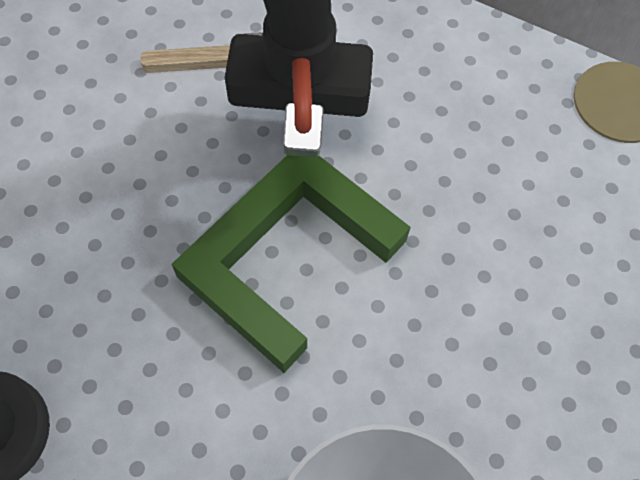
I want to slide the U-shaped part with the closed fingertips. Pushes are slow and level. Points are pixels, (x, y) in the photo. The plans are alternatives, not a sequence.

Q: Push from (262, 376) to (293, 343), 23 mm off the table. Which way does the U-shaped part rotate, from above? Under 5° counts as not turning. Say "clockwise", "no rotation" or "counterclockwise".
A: counterclockwise

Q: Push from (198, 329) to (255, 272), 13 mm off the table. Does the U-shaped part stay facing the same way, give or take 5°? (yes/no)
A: yes

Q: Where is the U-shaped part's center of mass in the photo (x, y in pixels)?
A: (280, 242)

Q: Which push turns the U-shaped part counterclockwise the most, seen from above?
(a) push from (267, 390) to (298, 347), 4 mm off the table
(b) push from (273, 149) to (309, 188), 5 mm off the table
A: (a)

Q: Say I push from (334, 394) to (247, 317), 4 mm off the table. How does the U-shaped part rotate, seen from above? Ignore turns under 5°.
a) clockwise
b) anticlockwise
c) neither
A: a

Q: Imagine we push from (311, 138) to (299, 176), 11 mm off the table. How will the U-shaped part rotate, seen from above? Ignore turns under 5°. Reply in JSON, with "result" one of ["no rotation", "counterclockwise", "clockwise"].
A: {"result": "no rotation"}

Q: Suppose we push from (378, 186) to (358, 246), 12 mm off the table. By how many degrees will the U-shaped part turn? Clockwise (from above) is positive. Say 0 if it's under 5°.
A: 18

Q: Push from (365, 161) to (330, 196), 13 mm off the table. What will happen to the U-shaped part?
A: It slides along with almost no turn.

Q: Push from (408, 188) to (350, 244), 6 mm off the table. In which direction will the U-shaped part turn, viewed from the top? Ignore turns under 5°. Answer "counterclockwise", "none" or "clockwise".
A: clockwise
